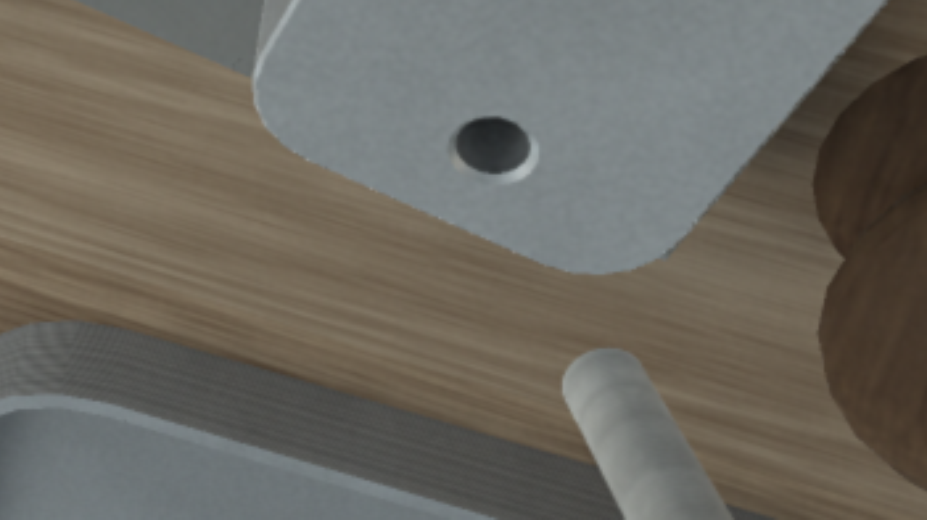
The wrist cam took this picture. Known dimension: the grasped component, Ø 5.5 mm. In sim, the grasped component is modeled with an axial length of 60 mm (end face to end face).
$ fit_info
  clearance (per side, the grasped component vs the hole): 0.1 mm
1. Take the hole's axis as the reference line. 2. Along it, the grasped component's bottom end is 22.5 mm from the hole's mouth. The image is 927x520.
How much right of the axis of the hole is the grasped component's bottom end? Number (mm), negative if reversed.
6

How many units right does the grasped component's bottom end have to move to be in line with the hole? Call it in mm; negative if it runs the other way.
-6

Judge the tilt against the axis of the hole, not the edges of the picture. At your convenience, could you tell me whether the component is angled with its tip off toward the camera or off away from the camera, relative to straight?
Away

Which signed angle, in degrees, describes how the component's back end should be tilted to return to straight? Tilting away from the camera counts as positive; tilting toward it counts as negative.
+8°

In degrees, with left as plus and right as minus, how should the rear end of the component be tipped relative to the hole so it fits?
+15°

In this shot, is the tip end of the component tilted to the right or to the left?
It's tilted to the left.
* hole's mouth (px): (493, 150)
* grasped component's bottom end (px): (603, 382)
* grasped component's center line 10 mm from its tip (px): (663, 491)
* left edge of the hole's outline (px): (455, 151)
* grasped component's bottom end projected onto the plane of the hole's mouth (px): (575, 159)
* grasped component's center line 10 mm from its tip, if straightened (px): (619, 511)
